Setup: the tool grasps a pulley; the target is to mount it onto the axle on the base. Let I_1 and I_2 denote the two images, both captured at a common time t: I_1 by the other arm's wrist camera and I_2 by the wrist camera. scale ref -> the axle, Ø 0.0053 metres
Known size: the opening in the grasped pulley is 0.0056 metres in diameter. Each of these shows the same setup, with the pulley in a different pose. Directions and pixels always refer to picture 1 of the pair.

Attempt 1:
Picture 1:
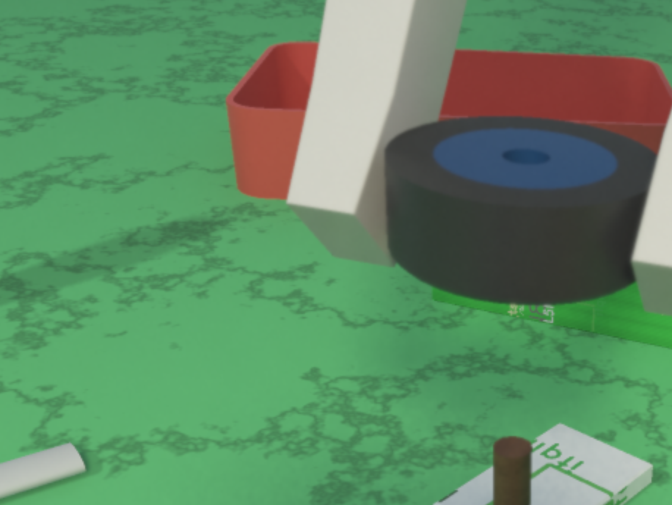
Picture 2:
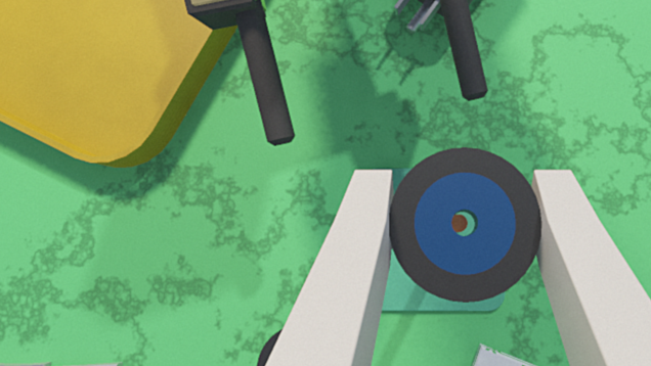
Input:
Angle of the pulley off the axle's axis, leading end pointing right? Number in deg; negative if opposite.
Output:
-1
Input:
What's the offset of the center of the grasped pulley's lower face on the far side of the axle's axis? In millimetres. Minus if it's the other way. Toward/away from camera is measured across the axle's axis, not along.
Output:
0.7
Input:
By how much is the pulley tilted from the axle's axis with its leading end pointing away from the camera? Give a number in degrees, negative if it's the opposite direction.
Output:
0
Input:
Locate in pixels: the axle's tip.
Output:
(512, 446)

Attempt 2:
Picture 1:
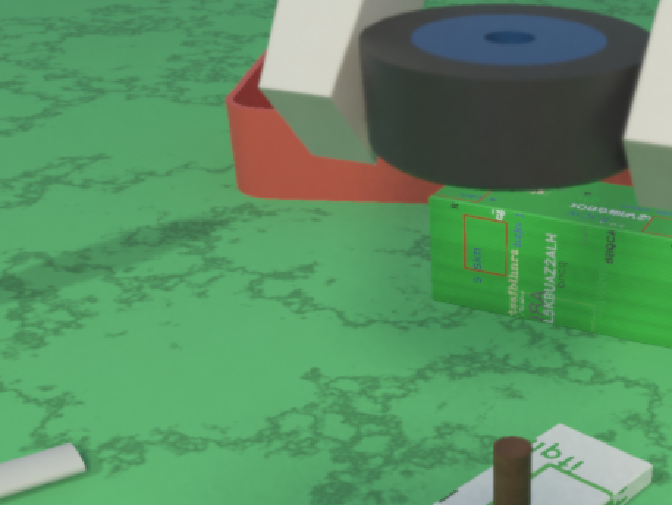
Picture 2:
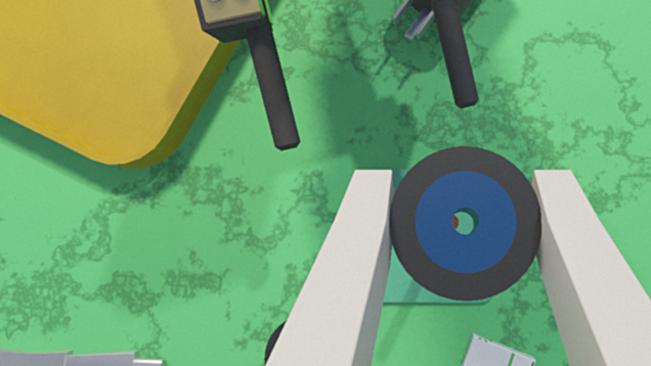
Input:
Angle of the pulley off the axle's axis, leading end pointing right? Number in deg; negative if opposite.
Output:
2
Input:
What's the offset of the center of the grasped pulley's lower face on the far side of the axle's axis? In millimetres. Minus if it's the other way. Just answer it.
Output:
1.3
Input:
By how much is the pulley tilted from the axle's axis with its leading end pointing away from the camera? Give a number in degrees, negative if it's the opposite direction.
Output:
2
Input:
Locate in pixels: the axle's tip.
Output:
(512, 446)

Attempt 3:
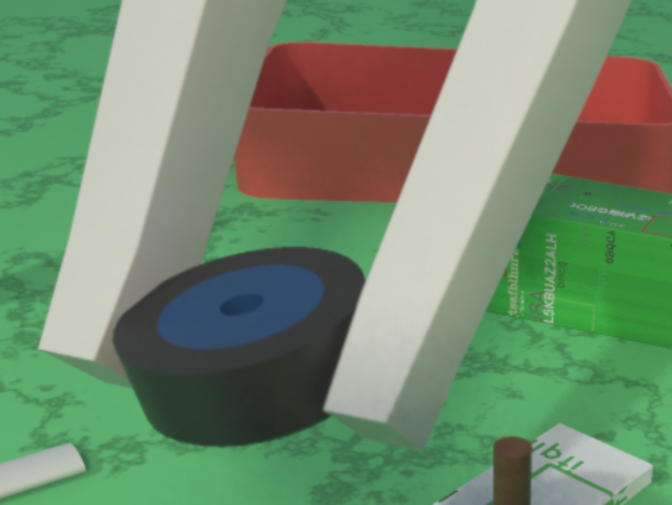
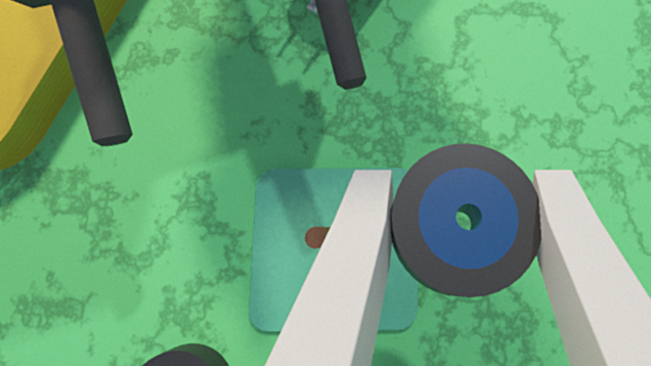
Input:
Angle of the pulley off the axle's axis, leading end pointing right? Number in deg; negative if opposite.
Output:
10
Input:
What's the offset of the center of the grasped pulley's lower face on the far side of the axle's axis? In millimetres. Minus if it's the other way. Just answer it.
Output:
13.3
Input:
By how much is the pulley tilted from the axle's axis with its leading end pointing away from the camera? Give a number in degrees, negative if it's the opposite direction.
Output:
3
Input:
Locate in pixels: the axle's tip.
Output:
(512, 446)

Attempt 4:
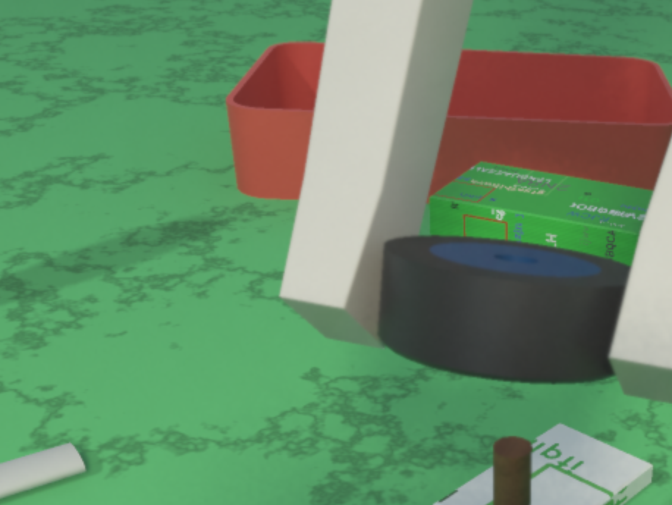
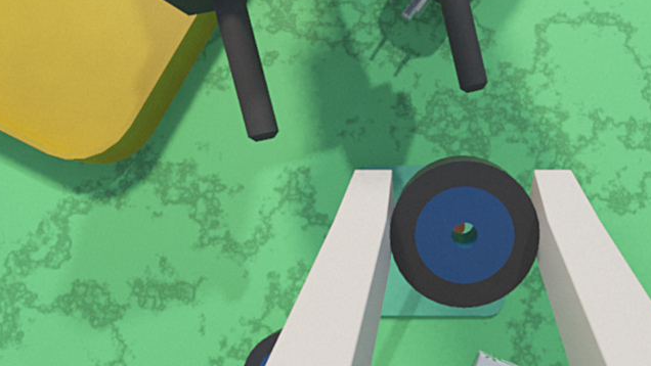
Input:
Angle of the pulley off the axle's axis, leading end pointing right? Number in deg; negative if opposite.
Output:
-5
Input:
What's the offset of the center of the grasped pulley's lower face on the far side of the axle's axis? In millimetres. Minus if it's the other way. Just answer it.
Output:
-0.5
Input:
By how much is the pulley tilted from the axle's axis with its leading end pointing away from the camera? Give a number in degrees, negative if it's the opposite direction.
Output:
-14
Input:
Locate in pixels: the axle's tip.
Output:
(512, 446)
